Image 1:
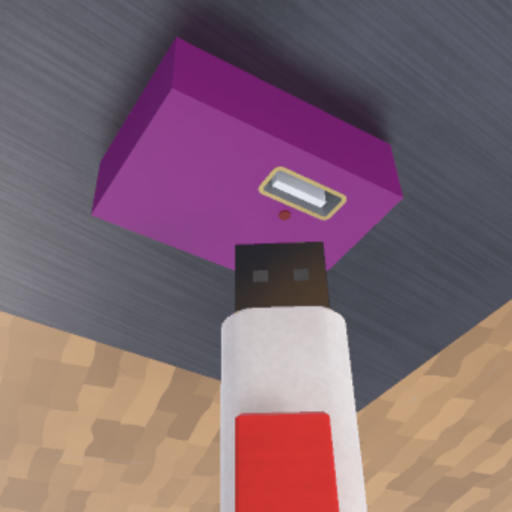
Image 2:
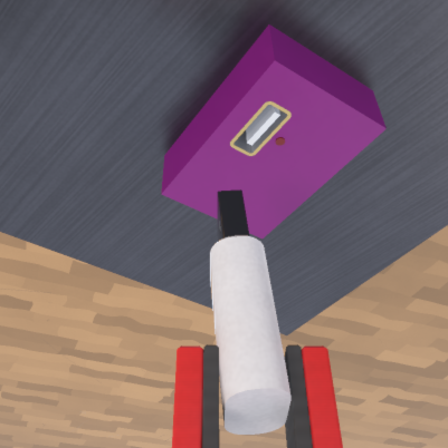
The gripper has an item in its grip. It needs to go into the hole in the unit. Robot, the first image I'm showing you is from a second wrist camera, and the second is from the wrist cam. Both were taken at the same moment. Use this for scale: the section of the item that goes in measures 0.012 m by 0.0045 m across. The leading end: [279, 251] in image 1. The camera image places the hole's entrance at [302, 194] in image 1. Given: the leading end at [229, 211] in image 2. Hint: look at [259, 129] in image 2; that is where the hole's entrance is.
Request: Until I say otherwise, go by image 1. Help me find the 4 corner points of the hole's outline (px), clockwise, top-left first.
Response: [278, 169], [343, 198], [325, 217], [261, 189]

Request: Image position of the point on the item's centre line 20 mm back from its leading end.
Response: [286, 381]

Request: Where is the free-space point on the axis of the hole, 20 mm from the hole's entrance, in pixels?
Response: [313, 289]

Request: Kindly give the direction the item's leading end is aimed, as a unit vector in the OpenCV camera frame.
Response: [0.00, -0.78, 0.63]

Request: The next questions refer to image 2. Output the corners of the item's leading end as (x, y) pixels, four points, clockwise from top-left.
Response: [217, 190], [242, 188], [240, 231], [217, 233]

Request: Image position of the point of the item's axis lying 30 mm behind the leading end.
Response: [249, 358]

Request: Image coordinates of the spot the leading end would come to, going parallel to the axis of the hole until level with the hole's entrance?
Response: [226, 147]

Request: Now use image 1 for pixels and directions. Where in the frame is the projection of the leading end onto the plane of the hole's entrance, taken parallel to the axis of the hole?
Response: [272, 163]

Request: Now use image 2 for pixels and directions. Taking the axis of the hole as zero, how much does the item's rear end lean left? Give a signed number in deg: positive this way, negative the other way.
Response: -4

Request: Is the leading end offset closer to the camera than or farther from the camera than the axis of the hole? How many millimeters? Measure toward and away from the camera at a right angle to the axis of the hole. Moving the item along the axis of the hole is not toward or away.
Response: Farther, 4.1 mm

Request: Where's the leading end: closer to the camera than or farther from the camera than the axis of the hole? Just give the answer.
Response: Farther

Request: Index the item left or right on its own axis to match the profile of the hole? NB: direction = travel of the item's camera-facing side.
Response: Right

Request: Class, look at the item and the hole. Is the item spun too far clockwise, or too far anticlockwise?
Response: anticlockwise

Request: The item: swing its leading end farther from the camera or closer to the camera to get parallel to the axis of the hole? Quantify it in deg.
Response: Farther, 1°

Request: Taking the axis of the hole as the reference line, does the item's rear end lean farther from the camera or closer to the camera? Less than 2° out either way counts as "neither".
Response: neither
